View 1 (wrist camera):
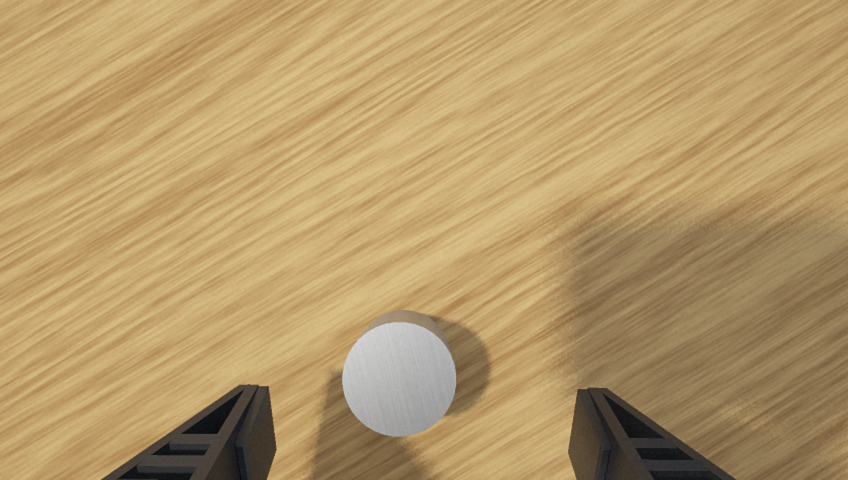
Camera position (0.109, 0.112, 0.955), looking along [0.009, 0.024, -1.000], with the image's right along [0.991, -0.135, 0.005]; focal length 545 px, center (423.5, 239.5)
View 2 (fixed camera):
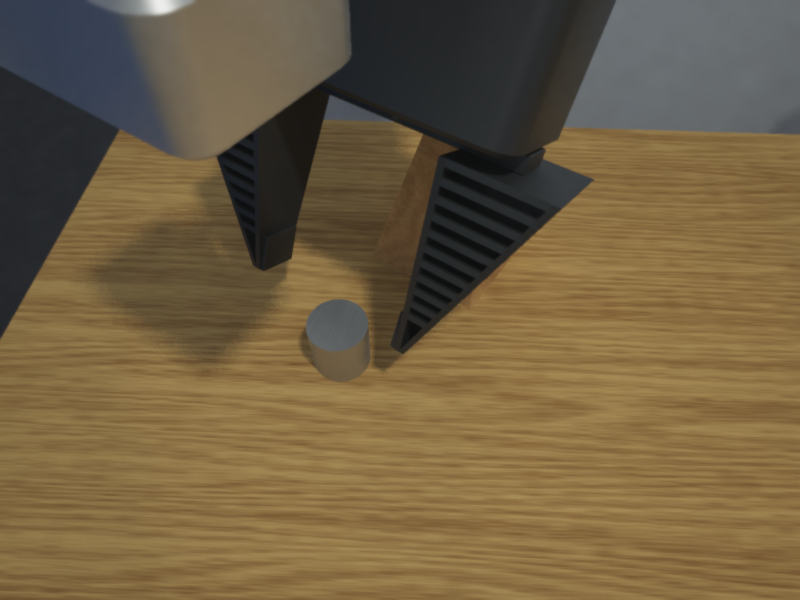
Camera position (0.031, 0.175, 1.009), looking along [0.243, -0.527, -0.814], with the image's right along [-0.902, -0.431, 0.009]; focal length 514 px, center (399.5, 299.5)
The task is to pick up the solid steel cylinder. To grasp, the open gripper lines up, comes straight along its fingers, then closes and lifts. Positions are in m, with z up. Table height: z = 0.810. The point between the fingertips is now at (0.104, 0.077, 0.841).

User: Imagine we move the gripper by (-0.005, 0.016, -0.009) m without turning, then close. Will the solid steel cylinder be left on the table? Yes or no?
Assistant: No
